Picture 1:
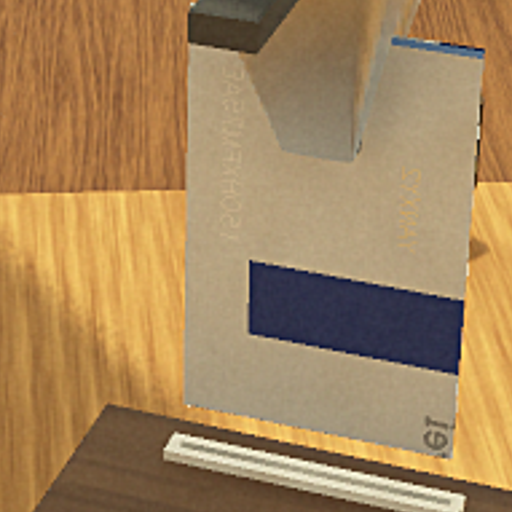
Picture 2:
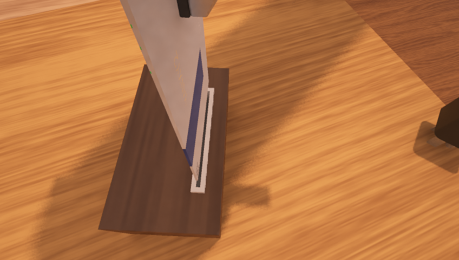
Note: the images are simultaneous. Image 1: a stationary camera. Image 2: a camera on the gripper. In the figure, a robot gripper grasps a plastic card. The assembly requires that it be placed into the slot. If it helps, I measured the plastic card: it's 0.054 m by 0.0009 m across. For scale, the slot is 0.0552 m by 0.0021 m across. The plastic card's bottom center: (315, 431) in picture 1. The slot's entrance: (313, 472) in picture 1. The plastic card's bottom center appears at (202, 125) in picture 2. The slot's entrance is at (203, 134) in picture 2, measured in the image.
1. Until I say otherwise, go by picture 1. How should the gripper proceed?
It's lined up and straight, so slide it straight in.
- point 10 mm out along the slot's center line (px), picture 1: (315, 430)
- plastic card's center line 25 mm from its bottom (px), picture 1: (320, 320)
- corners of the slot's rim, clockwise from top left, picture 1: (182, 441), (450, 499), (448, 505), (179, 446)
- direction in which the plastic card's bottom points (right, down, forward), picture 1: [-0.02, 0.90, 0.44]
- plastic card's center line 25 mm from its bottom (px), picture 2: (197, 94)
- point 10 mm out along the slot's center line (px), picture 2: (201, 124)
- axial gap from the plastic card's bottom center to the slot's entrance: 10 mm
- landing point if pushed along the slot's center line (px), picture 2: (204, 134)
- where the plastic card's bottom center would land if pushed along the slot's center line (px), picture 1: (313, 471)

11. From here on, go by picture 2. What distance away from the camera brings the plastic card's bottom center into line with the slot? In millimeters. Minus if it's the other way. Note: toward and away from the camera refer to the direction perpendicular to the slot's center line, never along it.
0
